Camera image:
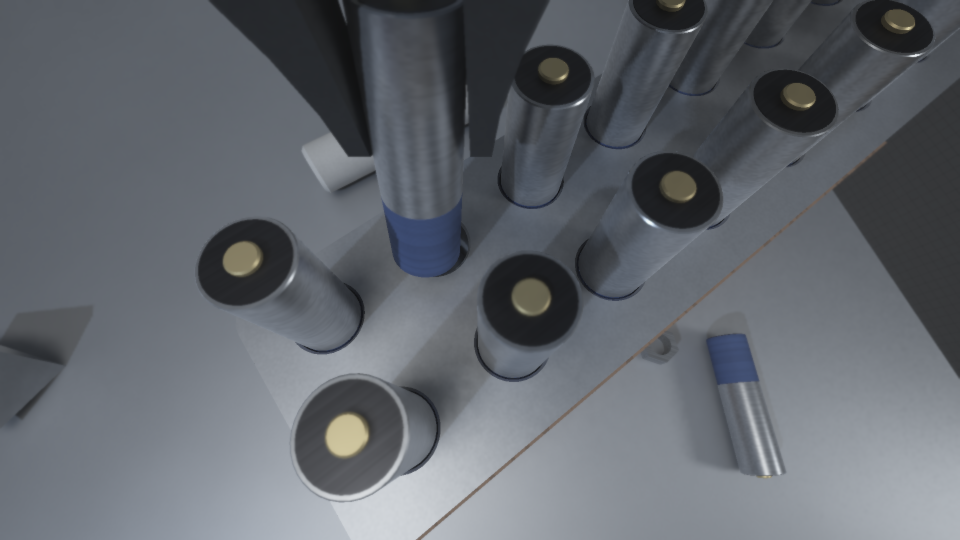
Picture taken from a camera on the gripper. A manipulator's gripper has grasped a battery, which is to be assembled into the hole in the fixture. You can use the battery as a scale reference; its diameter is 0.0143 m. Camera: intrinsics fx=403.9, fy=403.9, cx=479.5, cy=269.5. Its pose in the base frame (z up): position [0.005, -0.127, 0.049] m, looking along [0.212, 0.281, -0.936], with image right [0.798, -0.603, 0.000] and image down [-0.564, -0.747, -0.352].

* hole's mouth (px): (435, 243)
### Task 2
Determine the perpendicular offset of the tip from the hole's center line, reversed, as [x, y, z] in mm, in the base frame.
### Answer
[3.1, 1.9, 0.0]
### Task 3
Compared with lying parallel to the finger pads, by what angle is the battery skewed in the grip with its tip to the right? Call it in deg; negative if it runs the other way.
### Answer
-4
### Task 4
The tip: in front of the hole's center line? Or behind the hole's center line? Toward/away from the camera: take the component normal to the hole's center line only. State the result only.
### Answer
in front
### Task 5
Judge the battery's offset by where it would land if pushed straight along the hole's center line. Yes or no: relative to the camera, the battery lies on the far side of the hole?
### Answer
No
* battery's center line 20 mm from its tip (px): (421, 181)
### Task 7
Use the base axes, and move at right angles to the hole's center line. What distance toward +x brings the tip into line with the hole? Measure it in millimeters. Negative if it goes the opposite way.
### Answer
3.1
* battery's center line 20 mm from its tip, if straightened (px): (411, 202)
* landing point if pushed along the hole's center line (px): (428, 257)
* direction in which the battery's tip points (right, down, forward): [-0.06, 0.55, 0.83]
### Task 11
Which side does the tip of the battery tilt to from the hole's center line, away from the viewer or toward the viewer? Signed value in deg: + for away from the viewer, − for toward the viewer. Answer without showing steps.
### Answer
-11
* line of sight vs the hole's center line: 25°
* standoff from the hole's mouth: 4.0 mm
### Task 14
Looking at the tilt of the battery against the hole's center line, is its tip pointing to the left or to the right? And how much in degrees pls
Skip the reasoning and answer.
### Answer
7° left
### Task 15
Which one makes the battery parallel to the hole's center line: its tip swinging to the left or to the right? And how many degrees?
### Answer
7° right
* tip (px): (426, 250)
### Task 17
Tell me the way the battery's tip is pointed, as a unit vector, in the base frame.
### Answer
[-0.18, -0.14, -0.97]
